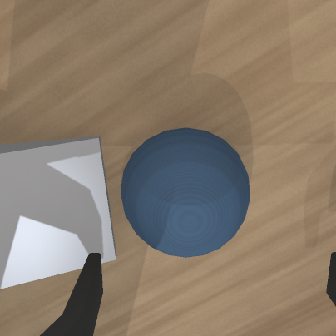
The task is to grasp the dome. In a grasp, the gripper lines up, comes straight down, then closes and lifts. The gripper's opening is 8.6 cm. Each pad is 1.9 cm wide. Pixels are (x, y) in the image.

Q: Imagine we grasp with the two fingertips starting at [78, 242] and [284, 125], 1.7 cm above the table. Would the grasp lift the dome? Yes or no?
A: No
